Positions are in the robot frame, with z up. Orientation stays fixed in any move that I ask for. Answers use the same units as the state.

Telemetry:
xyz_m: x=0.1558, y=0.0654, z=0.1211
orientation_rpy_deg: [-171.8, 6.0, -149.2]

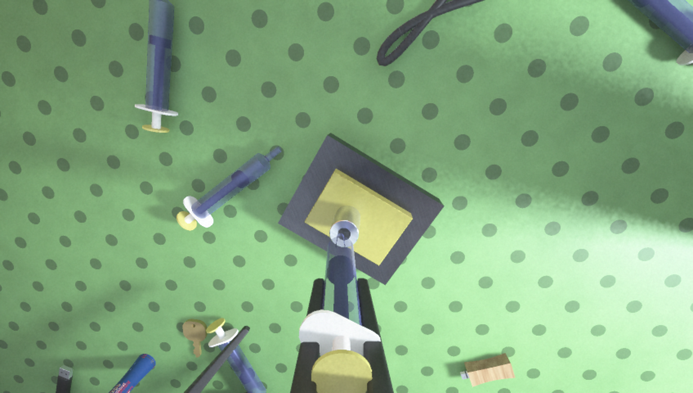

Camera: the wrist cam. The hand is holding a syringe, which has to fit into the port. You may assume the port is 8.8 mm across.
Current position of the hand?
x=0.1558, y=0.0654, z=0.1211

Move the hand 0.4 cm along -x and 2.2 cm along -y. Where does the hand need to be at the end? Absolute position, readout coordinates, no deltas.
x=0.1518, y=0.0434, z=0.1211
